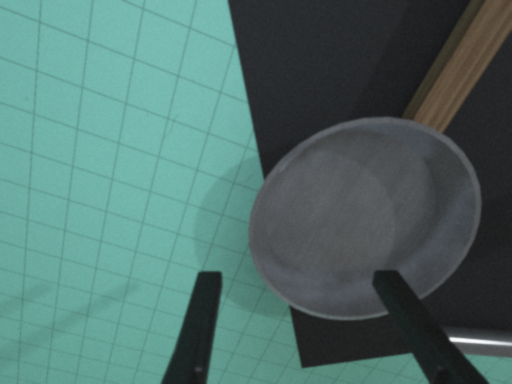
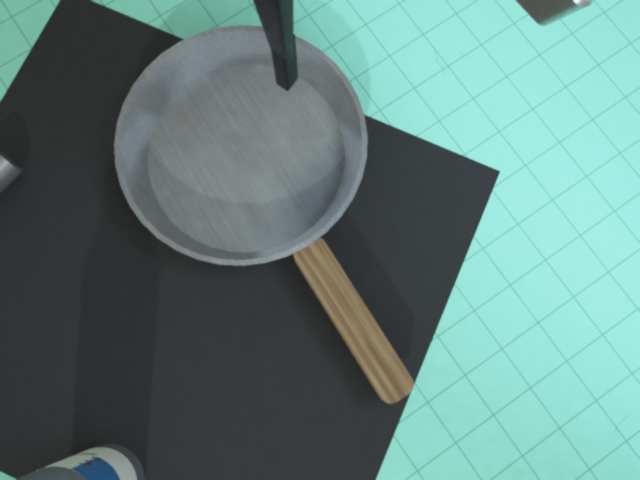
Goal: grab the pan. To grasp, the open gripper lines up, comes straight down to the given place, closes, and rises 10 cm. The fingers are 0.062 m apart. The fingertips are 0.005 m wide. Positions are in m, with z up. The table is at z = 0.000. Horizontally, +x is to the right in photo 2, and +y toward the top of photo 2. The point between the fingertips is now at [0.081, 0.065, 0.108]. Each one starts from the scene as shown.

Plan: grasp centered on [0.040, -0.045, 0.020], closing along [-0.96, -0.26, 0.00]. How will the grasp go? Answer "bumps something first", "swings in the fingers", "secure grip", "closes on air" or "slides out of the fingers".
bumps something first

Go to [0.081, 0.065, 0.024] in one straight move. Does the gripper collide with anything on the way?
No.

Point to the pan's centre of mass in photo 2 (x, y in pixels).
[251, 162]

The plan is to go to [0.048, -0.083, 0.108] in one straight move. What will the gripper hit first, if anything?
Nothing
